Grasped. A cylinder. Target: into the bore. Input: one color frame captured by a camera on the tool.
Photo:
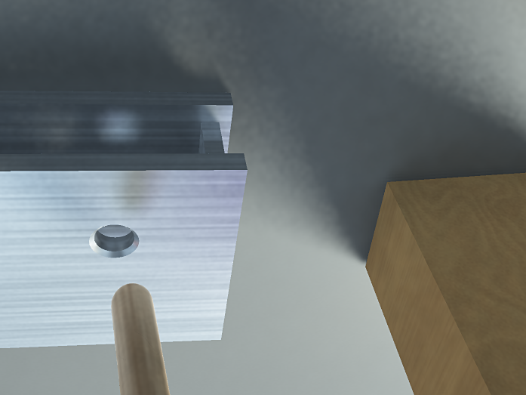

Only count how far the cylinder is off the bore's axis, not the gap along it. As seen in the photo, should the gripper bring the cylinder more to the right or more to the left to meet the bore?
It should bring it more to the left.
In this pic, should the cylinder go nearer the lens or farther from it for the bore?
Nearer
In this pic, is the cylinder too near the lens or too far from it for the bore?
Too far
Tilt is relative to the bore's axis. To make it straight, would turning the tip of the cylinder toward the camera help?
Yes
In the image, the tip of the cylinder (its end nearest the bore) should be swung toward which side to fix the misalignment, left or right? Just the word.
right
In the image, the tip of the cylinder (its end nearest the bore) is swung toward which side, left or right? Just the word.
left
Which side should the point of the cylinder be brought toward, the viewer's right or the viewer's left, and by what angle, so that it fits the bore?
The viewer's right, 7°
